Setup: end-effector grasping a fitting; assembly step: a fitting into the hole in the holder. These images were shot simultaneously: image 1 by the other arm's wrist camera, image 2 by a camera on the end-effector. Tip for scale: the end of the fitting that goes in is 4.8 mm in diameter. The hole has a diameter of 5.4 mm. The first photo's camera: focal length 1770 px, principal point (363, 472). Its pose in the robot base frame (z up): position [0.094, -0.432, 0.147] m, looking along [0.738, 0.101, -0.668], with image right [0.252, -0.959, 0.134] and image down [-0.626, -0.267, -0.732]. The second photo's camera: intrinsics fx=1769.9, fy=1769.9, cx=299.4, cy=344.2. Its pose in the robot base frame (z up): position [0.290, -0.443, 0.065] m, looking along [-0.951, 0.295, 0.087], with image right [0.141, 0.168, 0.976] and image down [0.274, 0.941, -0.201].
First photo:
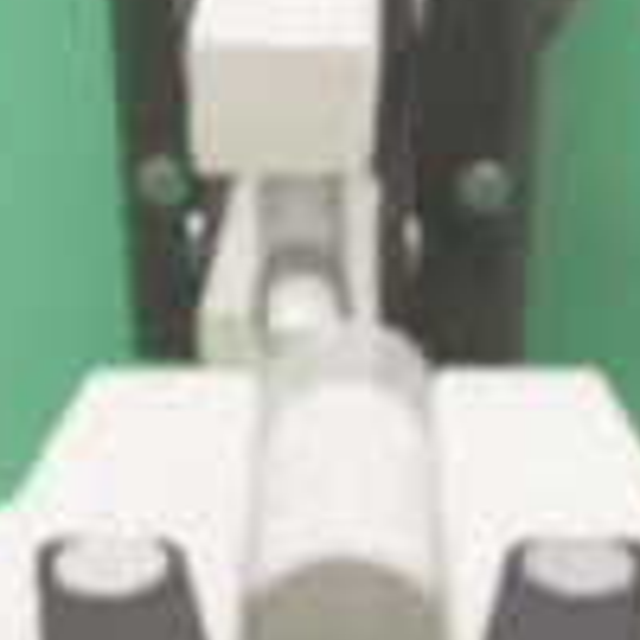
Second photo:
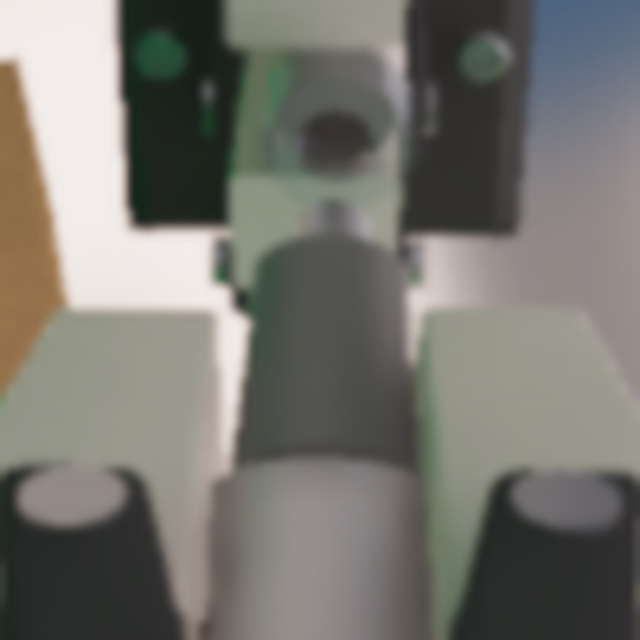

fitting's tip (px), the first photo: (302, 352)
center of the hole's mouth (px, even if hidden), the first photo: (348, 395)
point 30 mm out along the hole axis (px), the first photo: (353, 201)
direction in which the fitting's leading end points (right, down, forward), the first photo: [0.03, 0.50, -0.86]
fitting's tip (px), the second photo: (332, 226)
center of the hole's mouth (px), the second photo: (336, 147)
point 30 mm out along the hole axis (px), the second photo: (333, 384)
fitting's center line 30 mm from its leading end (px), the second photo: (321, 513)
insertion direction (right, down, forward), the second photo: [0.02, -0.51, 0.86]
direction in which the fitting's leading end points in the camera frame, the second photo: [0.03, -0.54, 0.84]
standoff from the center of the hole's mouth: 6 mm
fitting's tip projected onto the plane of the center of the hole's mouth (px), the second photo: (333, 187)
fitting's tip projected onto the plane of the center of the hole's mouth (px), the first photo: (299, 397)
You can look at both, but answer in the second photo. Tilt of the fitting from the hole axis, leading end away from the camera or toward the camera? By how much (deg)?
toward, 2 degrees
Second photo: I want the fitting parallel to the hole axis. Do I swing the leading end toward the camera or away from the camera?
away
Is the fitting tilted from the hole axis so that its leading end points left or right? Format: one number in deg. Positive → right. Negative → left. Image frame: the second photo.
+1
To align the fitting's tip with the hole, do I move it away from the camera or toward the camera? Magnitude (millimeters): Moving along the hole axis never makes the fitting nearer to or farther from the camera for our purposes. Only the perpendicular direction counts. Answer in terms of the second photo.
toward, 3 mm
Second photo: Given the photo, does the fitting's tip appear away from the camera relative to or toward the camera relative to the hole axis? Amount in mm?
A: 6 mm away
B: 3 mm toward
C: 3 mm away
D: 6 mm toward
C
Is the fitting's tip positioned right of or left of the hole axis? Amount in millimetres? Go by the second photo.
0 mm
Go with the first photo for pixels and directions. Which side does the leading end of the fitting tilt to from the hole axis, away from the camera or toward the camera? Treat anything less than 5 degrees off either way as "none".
none
